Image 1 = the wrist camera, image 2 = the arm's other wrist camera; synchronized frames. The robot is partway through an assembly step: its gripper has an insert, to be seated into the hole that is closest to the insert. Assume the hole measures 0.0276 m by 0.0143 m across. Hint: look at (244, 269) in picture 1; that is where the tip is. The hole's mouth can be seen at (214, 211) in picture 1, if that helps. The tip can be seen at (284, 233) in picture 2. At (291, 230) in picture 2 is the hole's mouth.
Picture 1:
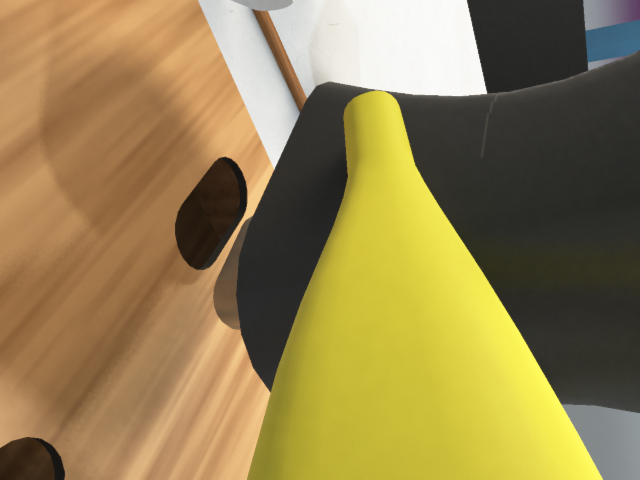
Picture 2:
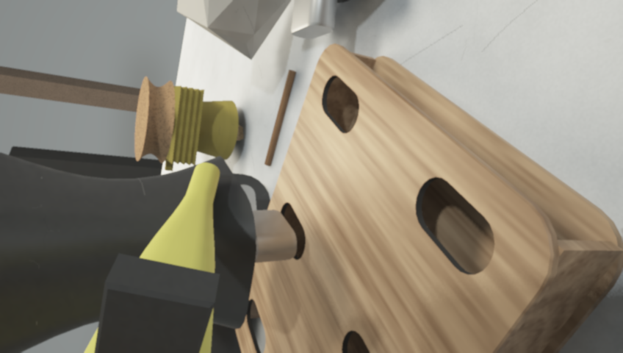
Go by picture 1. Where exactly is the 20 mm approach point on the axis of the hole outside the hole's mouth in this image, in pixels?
(303, 202)
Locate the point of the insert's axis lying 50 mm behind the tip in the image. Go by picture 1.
(523, 243)
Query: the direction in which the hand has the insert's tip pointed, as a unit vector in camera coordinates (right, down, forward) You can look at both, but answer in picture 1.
[-0.86, 0.10, 0.50]
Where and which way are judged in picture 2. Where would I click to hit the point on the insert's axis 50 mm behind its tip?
(137, 243)
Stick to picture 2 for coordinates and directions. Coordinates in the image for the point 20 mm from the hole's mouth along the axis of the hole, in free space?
(243, 228)
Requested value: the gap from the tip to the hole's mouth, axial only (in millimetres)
8.8 mm
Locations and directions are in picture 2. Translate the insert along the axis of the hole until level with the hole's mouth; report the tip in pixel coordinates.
(305, 234)
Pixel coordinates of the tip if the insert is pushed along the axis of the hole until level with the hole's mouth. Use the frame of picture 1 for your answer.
(206, 271)
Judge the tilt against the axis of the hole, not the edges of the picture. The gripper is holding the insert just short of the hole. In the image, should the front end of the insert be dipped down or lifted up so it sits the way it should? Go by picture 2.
down
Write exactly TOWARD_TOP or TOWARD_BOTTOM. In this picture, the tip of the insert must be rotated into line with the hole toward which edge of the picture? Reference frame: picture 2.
TOWARD_BOTTOM
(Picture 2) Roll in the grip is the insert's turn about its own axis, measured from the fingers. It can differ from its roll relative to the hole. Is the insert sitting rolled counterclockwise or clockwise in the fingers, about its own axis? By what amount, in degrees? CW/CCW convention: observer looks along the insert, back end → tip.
Counterclockwise, 8 degrees
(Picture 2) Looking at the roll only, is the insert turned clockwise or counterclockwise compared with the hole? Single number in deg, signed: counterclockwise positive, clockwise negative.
8
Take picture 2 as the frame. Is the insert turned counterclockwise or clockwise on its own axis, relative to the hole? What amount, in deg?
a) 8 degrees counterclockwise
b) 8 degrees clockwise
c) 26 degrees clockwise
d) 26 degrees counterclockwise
a
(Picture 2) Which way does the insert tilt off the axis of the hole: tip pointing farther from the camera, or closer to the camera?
Closer
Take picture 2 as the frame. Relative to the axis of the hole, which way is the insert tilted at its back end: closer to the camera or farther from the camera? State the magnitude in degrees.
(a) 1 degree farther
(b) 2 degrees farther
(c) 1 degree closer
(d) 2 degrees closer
b
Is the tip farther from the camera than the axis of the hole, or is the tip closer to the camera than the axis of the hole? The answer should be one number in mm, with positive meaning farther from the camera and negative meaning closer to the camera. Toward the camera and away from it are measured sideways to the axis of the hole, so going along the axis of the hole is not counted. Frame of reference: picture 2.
-12.3
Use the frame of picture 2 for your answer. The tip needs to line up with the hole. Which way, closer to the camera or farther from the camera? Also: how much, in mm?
Farther, 12.3 mm
